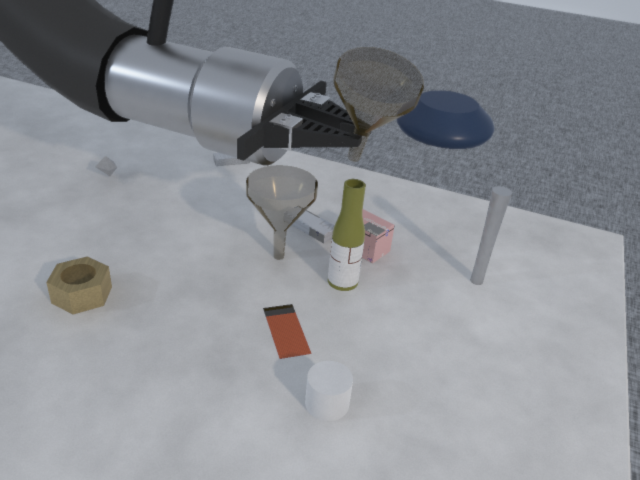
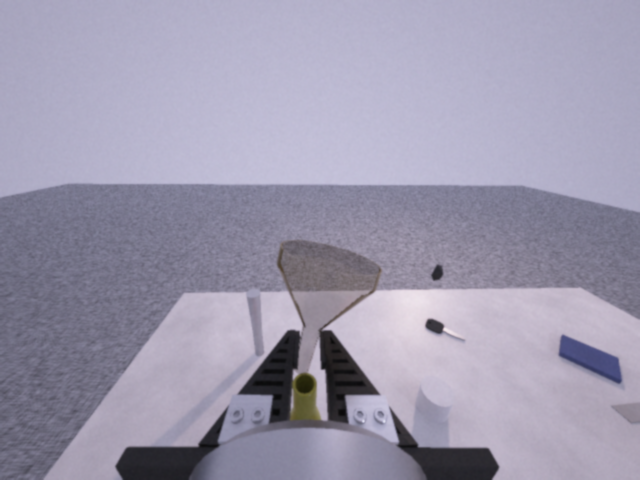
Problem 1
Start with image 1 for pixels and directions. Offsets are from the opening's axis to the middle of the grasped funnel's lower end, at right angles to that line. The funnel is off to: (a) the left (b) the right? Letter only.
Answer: a

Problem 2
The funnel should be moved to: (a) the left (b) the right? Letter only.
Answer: b

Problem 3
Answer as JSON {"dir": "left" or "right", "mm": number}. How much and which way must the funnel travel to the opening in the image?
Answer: {"dir": "right", "mm": 3.3}

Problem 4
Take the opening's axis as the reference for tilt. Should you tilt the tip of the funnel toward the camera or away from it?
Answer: toward

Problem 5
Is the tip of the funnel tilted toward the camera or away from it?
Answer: away

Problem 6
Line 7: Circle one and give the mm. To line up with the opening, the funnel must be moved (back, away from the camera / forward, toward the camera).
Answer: Forward, toward the camera, 3.2 mm

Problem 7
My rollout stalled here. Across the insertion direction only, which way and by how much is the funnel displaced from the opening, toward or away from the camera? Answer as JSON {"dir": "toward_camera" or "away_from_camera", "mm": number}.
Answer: {"dir": "away_from_camera", "mm": 3.2}

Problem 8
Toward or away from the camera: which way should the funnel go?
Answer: Toward the camera

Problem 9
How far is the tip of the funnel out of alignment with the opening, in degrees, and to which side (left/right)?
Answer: 8 degrees, left

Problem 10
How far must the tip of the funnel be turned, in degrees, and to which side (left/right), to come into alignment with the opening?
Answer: 8 degrees, right
